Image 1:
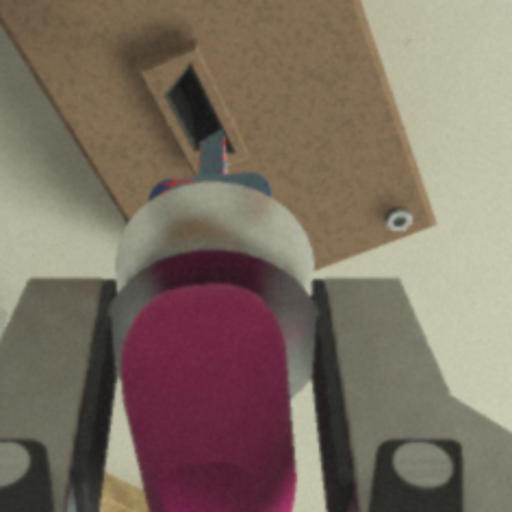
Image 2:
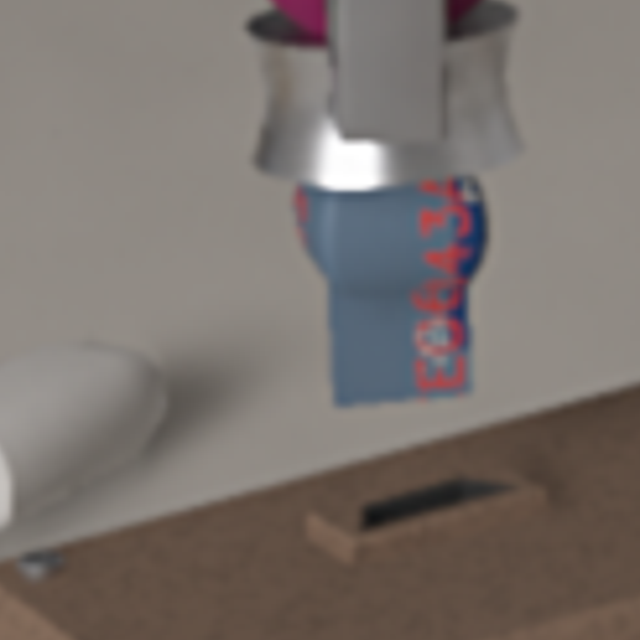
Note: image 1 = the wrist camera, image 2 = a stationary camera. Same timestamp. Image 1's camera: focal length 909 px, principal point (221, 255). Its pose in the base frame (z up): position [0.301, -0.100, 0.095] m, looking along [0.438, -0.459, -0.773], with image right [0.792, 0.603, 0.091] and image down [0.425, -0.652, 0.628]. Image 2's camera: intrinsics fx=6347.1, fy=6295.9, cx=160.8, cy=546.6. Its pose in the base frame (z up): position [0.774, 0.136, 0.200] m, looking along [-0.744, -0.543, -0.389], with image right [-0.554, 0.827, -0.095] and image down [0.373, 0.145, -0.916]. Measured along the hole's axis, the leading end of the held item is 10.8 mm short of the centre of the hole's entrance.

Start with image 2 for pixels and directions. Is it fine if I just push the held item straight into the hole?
Not yet. Tilt the held item's back end 2° left and 5° towards the camera, pivoting on its leading end. Turn it 17° counterclockwise, as seen from its back end. Move the held item 1.5 mm right and 1.9 mm away from the camera. Then push it straight in.
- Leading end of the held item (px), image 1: (215, 169)
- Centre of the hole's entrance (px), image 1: (196, 116)
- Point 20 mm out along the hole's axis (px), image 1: (207, 200)
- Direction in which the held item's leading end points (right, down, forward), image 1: [0.00, -0.60, 0.80]
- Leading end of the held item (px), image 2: (399, 397)
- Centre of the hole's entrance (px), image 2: (426, 500)
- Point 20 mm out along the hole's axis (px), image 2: (407, 289)
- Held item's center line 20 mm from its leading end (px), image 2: (389, 175)
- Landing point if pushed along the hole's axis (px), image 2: (409, 509)
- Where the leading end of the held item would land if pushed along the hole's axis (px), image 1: (209, 126)
